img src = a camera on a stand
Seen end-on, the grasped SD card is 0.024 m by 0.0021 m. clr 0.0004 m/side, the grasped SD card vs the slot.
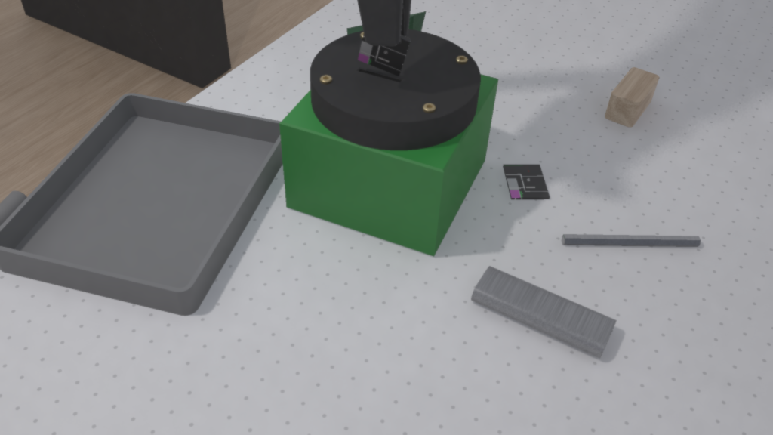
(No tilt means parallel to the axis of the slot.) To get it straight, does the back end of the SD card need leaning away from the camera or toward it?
Away from the camera
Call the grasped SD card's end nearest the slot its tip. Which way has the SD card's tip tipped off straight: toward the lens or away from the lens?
Away from the lens, by 24°.
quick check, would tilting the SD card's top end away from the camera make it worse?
no
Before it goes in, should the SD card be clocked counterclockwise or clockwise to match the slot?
clockwise
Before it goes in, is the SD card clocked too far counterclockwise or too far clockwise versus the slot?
counterclockwise
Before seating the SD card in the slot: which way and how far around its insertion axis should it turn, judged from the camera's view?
clockwise 6°
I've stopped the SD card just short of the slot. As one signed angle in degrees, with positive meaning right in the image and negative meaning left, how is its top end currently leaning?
8°
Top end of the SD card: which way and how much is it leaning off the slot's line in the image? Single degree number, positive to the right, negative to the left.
8°
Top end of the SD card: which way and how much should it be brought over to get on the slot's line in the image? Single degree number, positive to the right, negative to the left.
-8°
